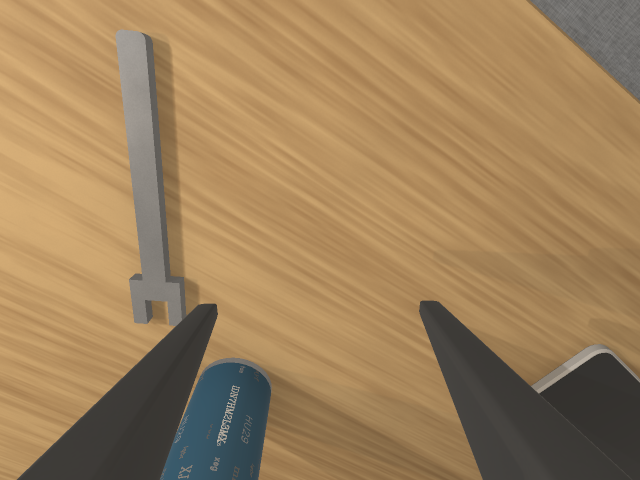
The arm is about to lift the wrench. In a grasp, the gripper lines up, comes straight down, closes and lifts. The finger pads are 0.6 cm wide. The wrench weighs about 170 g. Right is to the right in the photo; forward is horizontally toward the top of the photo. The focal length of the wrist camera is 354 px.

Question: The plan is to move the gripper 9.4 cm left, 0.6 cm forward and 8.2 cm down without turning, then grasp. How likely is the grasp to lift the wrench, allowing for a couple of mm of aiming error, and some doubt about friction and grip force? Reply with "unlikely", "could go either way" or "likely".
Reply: could go either way

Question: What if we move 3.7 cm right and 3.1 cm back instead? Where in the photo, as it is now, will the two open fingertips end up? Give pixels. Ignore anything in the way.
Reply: (317, 374) and (502, 372)

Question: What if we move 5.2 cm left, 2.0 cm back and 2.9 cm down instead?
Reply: (125, 312) and (286, 310)
